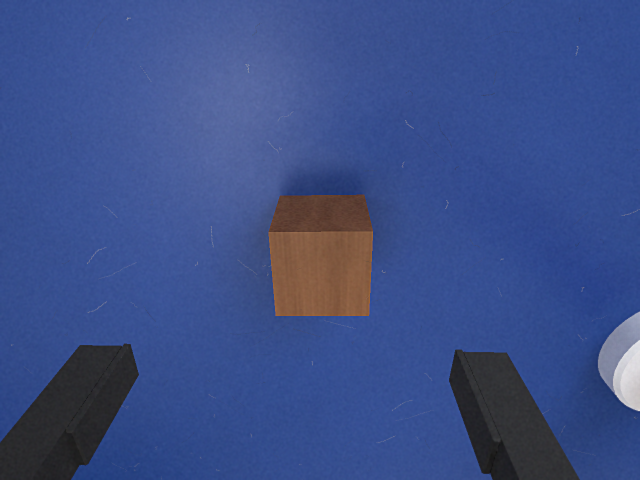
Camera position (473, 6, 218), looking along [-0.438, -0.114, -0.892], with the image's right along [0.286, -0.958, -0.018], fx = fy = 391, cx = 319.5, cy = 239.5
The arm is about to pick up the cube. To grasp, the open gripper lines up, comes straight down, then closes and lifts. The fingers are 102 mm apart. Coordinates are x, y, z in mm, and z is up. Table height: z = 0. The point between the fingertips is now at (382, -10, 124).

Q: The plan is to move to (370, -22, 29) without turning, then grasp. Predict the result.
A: It's held firmly, and lifts cleanly.

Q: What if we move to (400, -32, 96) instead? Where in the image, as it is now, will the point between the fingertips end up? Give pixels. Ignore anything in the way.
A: (368, 287)

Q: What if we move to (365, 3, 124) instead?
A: (241, 388)

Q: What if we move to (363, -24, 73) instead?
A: (321, 318)

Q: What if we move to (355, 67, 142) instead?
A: (7, 413)

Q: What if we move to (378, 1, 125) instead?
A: (256, 364)

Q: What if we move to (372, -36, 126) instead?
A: (358, 404)

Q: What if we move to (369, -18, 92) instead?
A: (310, 332)

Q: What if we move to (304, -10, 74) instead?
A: (262, 398)
